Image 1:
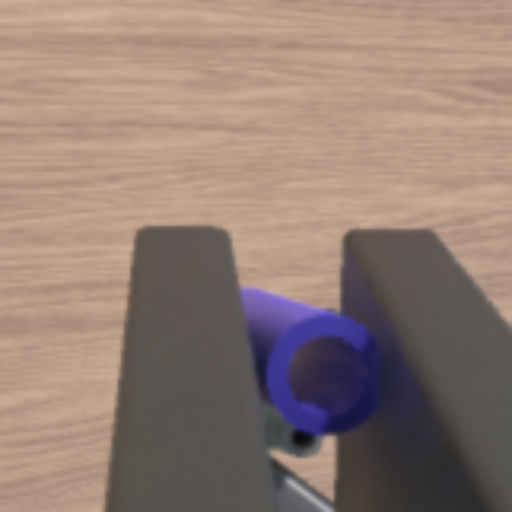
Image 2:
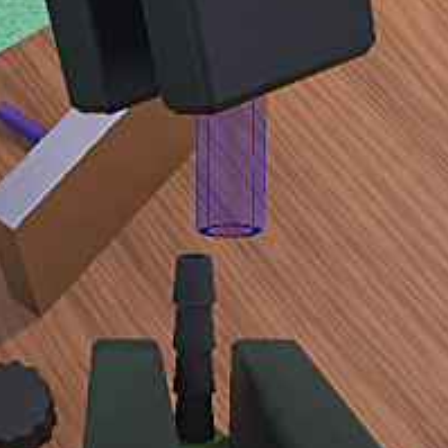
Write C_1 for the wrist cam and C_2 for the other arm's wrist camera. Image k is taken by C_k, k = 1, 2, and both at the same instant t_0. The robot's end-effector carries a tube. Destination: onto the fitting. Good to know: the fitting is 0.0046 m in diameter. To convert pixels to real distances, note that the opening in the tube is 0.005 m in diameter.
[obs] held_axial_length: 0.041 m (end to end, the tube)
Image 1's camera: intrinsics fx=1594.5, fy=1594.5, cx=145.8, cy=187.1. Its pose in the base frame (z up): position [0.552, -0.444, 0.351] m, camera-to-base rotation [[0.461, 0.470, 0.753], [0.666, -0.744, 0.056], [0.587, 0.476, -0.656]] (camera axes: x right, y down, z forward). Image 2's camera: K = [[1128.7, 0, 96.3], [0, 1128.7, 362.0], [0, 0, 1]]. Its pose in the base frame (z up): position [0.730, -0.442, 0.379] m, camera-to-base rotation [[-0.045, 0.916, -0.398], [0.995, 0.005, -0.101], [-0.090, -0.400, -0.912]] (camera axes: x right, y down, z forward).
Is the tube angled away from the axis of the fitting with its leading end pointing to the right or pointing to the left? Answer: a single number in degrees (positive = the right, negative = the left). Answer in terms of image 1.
0
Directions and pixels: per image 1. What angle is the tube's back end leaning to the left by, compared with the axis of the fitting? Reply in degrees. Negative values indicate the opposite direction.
0
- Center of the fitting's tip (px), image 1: (303, 437)
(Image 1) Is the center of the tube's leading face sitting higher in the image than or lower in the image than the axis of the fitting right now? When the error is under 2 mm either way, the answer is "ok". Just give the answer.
Higher
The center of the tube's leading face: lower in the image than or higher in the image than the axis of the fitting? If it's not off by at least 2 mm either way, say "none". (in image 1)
Higher
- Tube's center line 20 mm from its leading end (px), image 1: (279, 348)
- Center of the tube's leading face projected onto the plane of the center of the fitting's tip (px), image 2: (229, 236)
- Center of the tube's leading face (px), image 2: (229, 230)
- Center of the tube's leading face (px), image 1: (248, 330)
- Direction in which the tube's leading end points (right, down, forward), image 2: [0.03, 0.95, 0.32]
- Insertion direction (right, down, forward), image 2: [0.03, 0.95, 0.32]
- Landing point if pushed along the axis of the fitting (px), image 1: (247, 330)
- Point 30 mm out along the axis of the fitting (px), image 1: (368, 493)
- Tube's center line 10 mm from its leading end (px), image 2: (230, 138)
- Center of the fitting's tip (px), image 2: (194, 257)
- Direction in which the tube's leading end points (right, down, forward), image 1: [-0.06, 0.02, 1.00]
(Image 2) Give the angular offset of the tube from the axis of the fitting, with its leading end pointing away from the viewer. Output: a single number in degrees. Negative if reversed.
0
